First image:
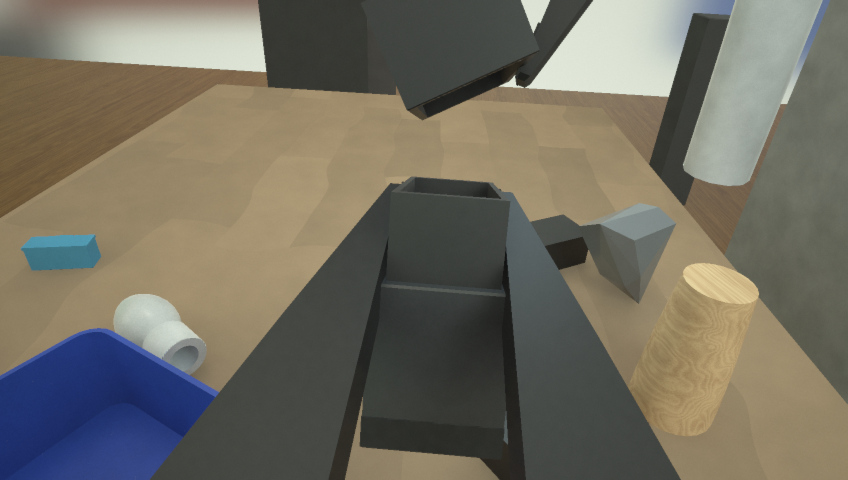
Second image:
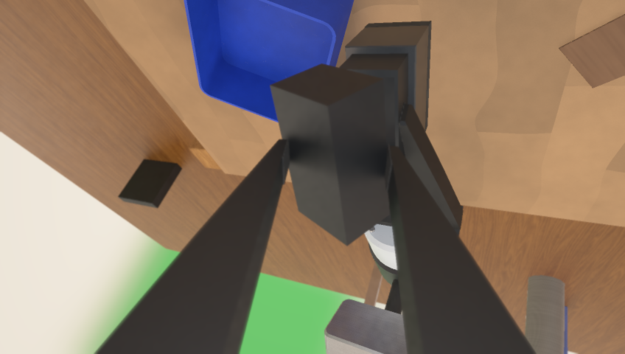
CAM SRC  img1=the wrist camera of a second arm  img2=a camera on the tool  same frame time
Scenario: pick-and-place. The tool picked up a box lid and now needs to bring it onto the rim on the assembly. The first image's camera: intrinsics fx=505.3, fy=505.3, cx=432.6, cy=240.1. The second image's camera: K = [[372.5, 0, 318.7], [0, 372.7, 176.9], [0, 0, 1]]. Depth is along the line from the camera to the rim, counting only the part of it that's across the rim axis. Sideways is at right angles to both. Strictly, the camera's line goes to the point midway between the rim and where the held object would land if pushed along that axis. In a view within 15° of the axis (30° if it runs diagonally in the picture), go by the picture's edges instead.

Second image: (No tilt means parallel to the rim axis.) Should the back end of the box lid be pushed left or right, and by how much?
Right, 23°
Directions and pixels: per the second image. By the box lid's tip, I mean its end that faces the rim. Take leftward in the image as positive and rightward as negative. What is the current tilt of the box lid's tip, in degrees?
-23°
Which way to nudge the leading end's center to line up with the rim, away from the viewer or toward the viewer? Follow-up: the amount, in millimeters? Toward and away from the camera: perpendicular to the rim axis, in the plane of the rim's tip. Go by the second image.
7.5 mm away
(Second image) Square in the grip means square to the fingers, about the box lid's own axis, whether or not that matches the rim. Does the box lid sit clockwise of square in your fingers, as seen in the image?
No
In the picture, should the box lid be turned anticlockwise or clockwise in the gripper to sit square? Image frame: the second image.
clockwise
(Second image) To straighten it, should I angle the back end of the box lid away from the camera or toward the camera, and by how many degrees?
Toward the camera, 15 degrees
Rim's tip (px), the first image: (451, 186)
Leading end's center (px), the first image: (468, 93)
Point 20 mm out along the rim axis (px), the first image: (456, 115)
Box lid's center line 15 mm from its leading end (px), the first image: (448, 44)
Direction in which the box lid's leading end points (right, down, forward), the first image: [0.40, 0.90, 0.17]
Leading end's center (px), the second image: (357, 141)
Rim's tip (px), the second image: (370, 126)
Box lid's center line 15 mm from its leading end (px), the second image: (331, 156)
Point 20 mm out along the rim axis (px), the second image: (357, 147)
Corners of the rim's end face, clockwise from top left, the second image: (337, 69), (397, 69), (399, 177), (348, 170)
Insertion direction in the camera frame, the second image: [0.38, -0.57, 0.73]
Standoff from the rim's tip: 27.0 mm
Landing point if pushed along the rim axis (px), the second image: (374, 113)
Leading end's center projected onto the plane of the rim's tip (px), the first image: (460, 185)
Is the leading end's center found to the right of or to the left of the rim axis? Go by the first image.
Right
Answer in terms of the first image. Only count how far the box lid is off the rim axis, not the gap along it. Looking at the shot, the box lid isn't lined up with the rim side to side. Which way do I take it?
Left
